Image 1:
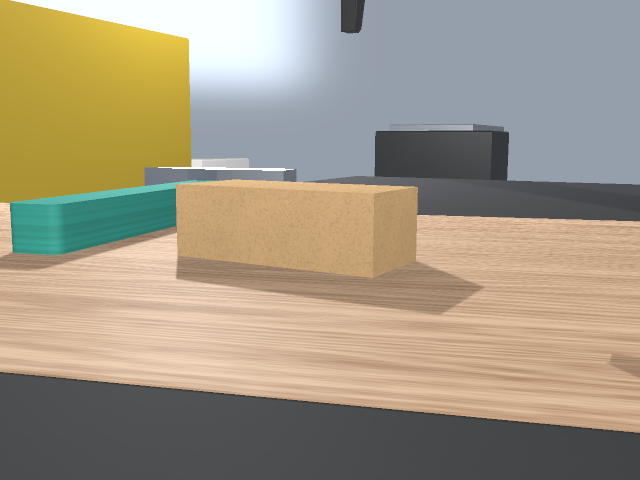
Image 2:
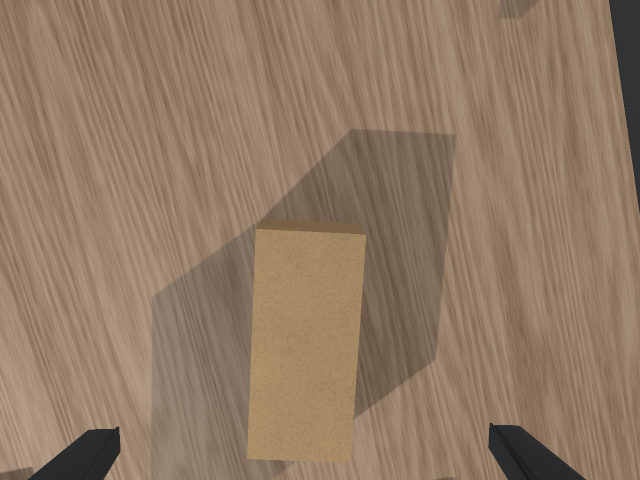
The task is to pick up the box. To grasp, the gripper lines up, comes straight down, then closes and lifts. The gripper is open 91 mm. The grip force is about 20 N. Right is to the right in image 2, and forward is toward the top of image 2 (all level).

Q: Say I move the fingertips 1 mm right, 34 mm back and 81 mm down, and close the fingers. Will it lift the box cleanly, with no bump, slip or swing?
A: Yes

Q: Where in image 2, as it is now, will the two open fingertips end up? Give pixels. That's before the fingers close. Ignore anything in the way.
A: [193, 415] and [423, 413]

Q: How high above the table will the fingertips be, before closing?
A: 11 mm

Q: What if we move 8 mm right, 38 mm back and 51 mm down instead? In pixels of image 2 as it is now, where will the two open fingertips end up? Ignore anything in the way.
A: [196, 465] and [459, 462]

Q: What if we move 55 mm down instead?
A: [172, 356] and [437, 354]
